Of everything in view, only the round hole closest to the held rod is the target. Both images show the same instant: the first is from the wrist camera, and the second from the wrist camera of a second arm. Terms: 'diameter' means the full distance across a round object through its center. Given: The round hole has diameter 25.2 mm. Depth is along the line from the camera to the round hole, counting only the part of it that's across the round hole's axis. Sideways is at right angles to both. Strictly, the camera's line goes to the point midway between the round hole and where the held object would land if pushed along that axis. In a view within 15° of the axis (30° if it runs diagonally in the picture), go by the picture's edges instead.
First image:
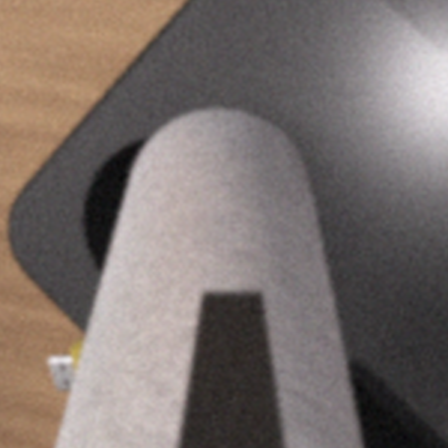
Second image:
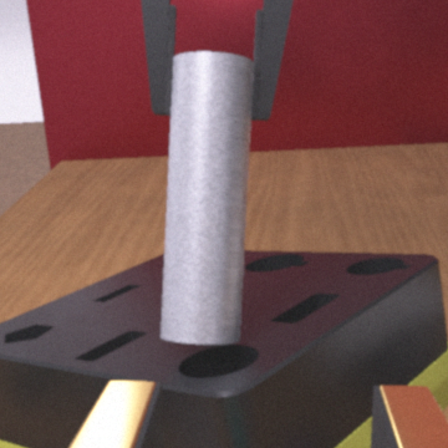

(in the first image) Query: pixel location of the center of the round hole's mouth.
(164,223)
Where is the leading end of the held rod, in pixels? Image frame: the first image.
(219,196)
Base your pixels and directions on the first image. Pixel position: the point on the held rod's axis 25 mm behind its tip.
(217,269)
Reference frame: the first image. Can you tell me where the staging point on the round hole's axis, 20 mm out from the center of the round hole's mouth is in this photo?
(121,243)
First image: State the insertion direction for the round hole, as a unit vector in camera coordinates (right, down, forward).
[0.22, -0.03, 0.97]
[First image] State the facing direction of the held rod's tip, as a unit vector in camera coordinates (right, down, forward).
[0.01, -0.27, 0.96]
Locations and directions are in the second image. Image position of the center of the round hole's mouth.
(218,360)
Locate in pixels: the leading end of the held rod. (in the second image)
(200,338)
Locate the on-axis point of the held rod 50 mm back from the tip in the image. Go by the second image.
(207,179)
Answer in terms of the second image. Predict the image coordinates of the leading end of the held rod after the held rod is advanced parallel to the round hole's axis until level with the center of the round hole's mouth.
(203,352)
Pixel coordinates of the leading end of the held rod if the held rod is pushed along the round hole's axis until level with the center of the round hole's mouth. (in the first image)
(227,192)
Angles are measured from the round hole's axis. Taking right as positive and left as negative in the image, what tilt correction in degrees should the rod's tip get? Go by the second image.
14.2°
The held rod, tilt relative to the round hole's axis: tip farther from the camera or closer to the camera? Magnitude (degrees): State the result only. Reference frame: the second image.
Closer, 11.4°
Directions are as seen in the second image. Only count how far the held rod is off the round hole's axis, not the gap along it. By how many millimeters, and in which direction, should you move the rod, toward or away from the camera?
9.6 mm toward the camera
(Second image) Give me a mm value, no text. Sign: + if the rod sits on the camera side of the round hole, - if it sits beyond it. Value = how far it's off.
-9.6
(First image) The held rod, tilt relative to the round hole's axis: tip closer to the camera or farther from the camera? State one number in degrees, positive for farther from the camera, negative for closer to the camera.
4.8
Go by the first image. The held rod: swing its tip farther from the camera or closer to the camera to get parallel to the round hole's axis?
Closer
